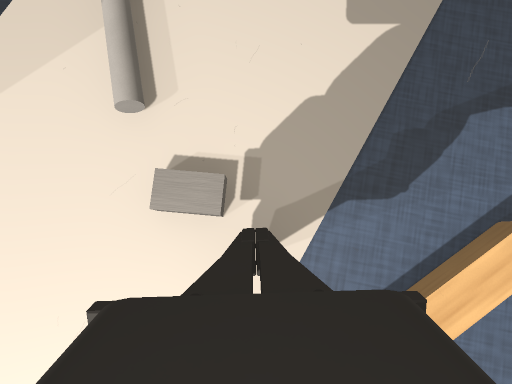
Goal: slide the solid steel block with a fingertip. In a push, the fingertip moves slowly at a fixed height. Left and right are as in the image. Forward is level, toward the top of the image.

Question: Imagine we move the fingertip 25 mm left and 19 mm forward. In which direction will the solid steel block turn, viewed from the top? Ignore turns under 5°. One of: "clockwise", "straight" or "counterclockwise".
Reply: straight
